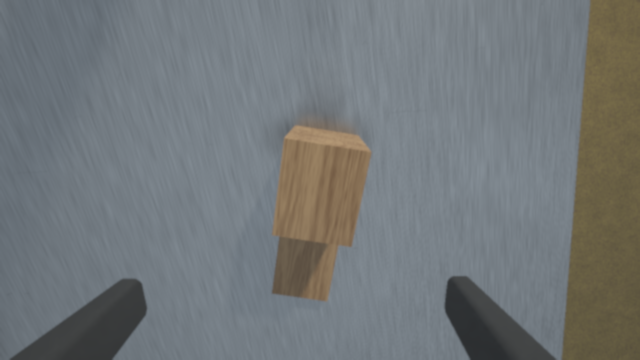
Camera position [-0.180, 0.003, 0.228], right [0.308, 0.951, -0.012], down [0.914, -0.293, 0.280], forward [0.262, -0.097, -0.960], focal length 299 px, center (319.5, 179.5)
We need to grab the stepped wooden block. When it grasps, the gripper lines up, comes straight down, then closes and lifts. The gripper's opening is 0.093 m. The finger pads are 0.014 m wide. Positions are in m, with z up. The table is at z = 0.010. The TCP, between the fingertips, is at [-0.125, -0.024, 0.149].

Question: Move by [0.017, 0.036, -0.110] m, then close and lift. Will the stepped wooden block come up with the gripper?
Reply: No.
